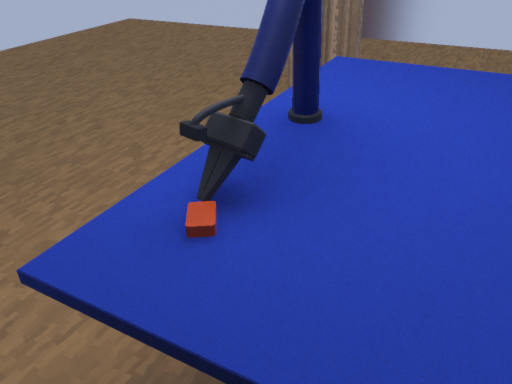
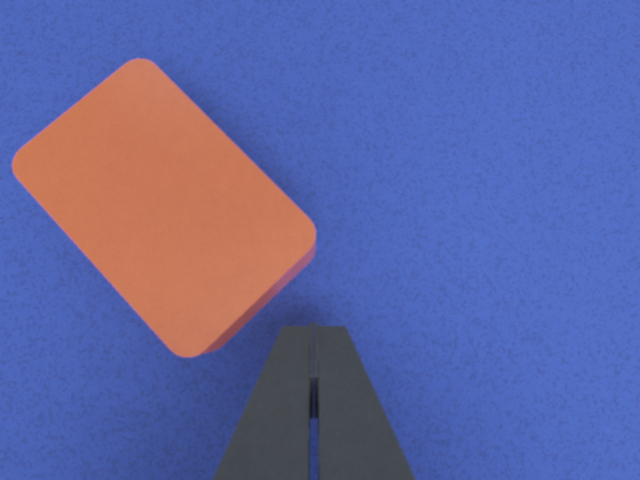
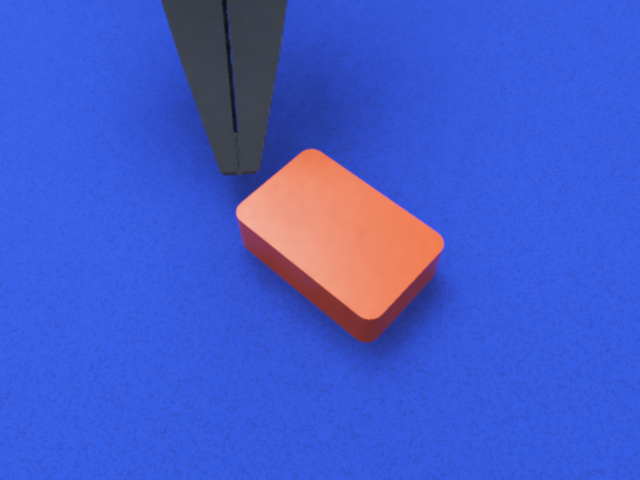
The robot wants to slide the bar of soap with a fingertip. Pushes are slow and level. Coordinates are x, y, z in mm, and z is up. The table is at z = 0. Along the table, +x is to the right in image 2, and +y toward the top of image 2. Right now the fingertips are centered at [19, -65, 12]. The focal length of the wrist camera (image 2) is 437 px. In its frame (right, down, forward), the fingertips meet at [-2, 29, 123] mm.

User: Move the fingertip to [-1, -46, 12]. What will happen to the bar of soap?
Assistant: It slides along with almost no turn.
